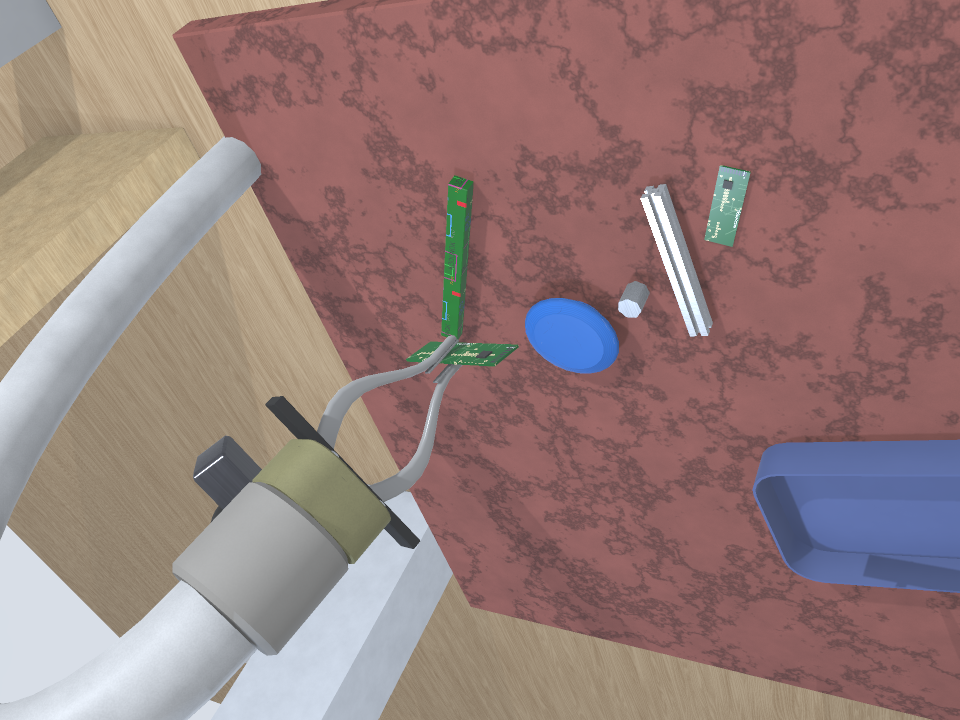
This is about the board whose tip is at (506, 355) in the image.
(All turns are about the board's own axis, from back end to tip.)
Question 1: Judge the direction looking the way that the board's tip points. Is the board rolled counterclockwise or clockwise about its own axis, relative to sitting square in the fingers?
counterclockwise
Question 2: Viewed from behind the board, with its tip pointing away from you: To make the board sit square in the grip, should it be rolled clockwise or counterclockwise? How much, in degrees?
clockwise, 13.5°
